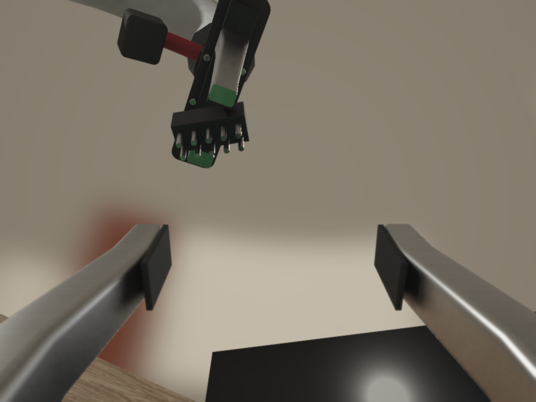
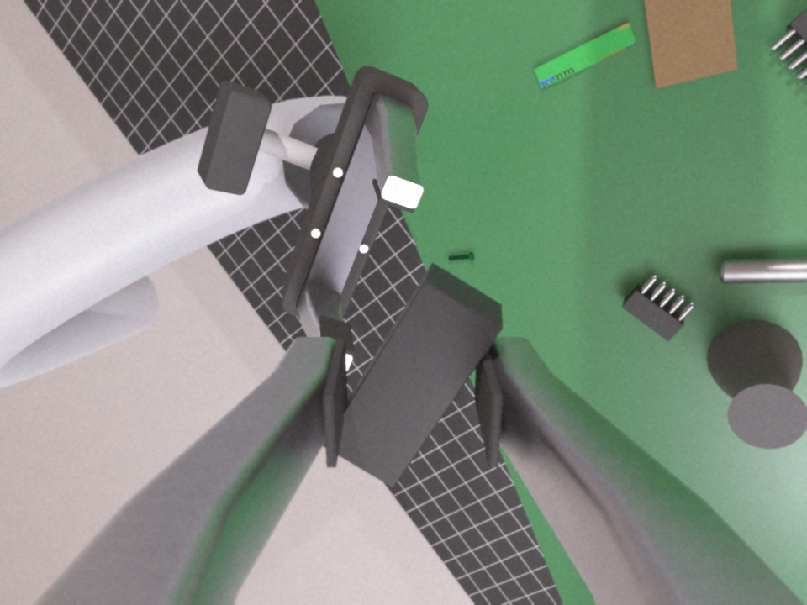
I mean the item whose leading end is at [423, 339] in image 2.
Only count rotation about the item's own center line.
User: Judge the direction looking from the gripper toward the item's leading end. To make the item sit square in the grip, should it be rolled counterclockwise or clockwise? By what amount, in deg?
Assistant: 30° counterclockwise

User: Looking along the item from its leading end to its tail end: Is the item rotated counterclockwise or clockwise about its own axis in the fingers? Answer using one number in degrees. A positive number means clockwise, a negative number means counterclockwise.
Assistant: -30

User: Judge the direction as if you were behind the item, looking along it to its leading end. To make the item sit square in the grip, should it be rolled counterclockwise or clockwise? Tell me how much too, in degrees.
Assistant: 30° counterclockwise
